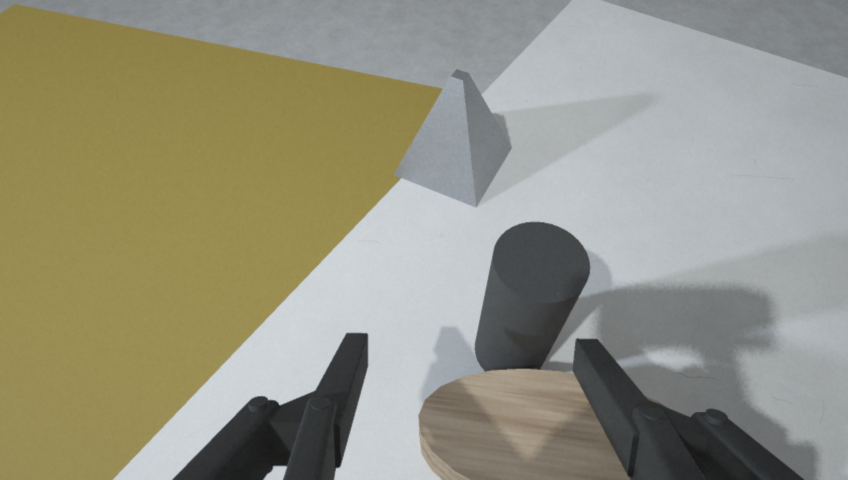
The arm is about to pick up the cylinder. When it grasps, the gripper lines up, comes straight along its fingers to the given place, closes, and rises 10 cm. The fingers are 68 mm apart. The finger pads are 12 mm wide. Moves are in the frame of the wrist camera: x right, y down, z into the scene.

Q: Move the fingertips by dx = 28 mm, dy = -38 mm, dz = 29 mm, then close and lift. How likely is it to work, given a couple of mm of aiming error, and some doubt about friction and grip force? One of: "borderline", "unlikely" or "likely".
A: likely

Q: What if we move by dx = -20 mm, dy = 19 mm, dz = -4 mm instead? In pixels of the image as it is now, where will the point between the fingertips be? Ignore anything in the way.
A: (410, 413)

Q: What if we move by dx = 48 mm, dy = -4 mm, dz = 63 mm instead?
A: (561, 311)

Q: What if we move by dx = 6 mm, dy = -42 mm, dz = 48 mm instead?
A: (474, 229)

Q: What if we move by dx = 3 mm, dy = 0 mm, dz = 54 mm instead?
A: (466, 324)

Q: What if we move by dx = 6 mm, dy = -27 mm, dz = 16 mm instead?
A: (483, 267)

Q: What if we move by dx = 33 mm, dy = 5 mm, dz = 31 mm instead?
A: (545, 346)

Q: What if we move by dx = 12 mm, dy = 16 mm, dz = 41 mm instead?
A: (489, 366)

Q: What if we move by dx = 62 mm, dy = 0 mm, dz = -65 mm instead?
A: (816, 427)
